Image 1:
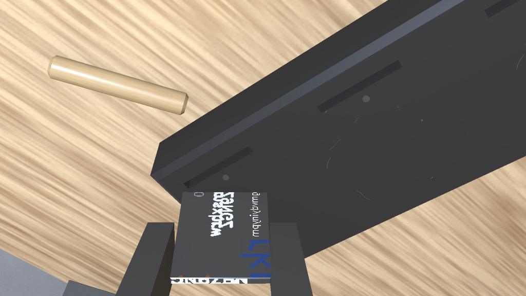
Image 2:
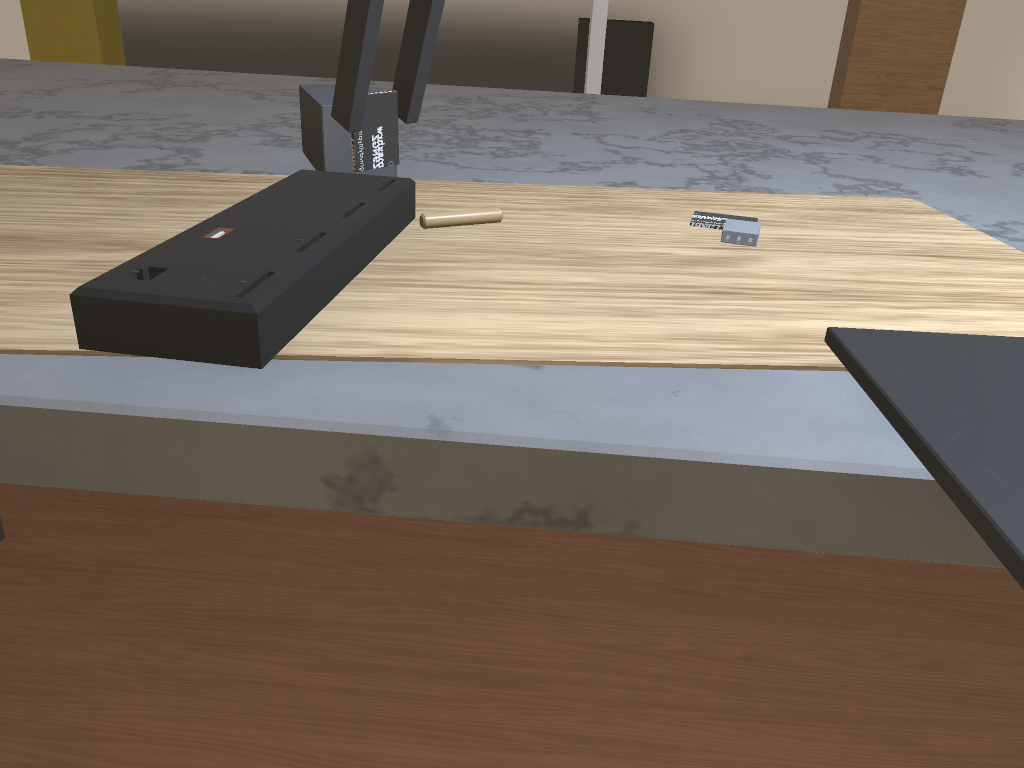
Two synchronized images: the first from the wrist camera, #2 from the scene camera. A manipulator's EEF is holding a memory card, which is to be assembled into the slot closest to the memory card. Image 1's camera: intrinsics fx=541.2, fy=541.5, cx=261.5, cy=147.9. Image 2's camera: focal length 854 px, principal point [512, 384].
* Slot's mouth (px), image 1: [217, 168]
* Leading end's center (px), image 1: [225, 194]
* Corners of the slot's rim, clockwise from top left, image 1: [183, 183], [248, 146], [253, 151], [188, 188]
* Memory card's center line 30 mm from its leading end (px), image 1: [221, 274]
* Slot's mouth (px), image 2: [386, 185]
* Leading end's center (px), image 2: [376, 167]
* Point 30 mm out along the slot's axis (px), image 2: [385, 116]
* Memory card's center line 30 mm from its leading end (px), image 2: [373, 98]
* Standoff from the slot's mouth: 7.3 mm
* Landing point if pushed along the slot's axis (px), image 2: [376, 184]
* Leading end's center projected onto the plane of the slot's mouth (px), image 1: [226, 178]

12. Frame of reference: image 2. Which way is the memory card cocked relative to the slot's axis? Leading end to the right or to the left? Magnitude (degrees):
Right, 1°

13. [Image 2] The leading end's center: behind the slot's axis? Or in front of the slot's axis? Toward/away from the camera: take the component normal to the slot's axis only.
Behind

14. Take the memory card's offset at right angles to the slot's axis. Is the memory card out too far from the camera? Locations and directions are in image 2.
Yes

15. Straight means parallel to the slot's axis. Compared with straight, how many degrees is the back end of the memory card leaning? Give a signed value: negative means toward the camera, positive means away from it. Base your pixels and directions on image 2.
-2°

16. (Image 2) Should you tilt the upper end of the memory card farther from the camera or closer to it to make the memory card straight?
farther

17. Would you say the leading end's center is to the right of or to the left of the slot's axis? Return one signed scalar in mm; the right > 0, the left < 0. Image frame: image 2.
-4.5

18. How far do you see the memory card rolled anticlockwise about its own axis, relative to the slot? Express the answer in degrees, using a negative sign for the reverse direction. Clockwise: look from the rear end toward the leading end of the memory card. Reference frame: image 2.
-37

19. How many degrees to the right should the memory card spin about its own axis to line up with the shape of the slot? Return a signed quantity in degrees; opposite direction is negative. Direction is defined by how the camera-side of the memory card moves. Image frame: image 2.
37

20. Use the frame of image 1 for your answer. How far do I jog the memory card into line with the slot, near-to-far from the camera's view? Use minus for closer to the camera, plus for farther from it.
-3.5 mm

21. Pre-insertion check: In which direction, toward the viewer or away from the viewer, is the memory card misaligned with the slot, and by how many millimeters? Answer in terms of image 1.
Away from the viewer, 3.5 mm

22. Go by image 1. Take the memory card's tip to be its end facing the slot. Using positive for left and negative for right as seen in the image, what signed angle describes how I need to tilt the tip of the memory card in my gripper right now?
-2°
